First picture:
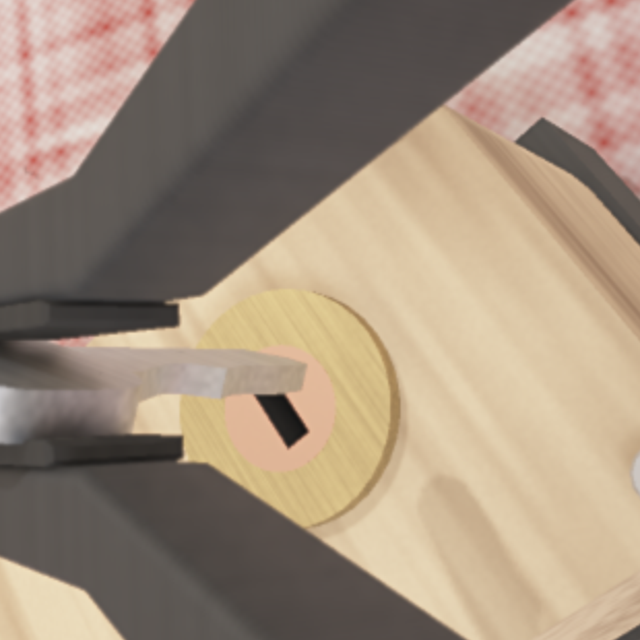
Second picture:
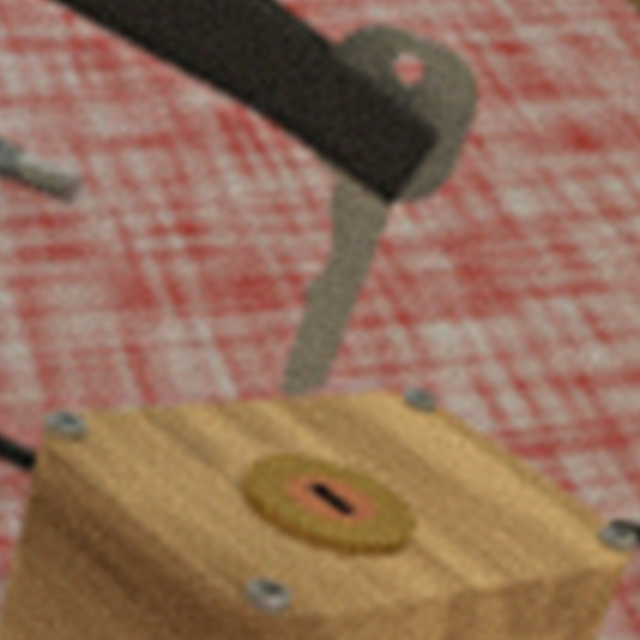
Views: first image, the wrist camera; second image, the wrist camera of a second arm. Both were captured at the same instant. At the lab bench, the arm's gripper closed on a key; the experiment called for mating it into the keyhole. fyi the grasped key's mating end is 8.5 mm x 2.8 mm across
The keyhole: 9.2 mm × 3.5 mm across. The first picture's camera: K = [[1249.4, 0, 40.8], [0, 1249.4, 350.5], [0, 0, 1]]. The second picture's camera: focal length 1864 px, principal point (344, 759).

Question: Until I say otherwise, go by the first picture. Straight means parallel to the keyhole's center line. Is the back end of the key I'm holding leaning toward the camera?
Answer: No.

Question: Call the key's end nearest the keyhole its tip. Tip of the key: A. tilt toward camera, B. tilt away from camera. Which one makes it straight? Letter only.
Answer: B

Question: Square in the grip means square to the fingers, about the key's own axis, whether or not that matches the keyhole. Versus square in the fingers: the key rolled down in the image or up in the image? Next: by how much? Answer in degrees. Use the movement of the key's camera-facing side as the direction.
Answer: Down, 17°

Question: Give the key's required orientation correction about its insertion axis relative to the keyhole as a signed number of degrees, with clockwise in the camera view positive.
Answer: 36°

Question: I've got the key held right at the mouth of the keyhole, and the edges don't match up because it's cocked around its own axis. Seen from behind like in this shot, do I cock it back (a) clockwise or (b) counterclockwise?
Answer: a

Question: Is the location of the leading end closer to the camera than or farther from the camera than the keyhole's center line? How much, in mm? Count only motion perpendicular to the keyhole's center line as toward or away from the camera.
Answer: Closer, 10.9 mm
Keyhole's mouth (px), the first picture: (278, 408)
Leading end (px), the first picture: (294, 374)
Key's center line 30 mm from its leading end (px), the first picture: (87, 375)
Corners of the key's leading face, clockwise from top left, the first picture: (286, 357), (308, 363), (301, 391), (280, 384)
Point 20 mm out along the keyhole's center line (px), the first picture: (176, 398)
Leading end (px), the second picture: (290, 392)
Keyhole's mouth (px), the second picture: (330, 498)
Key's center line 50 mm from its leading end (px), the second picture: (414, 53)
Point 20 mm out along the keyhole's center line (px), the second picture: (370, 380)
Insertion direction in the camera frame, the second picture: [-0.29, 0.80, 0.52]
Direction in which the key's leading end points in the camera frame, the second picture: [-0.35, 0.83, 0.44]
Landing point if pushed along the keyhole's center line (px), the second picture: (260, 488)
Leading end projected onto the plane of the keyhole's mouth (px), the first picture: (369, 384)

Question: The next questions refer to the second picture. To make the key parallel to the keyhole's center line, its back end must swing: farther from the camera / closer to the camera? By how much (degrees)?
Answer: Closer, 5°

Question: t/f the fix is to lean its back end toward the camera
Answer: true
